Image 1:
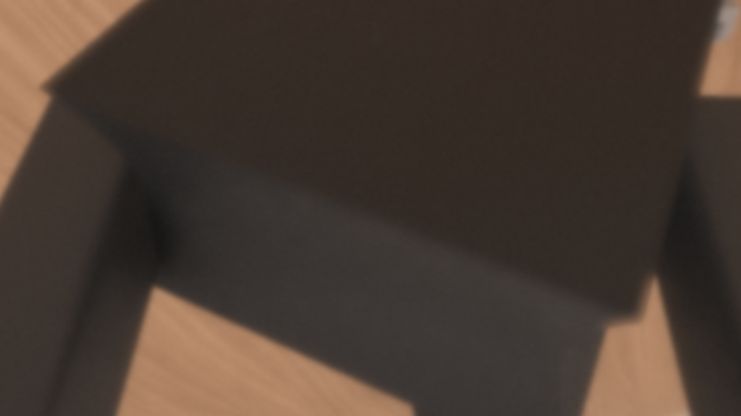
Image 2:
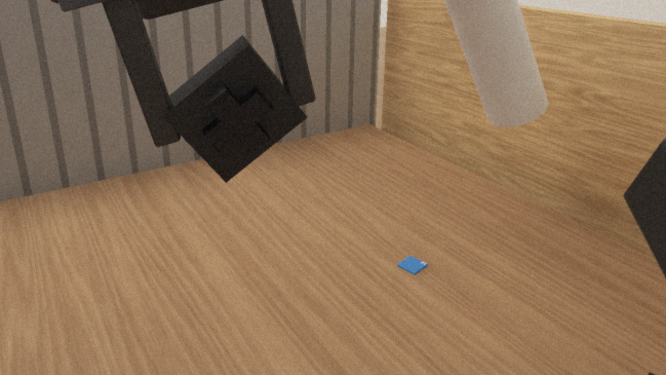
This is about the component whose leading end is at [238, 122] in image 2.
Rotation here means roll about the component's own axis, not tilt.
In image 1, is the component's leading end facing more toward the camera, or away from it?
away

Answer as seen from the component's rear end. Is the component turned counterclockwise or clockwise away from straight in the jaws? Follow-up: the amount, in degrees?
clockwise, 24 degrees

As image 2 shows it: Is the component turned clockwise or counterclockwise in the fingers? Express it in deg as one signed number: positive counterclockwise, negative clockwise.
24

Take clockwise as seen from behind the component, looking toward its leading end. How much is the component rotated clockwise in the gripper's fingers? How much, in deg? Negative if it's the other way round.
24
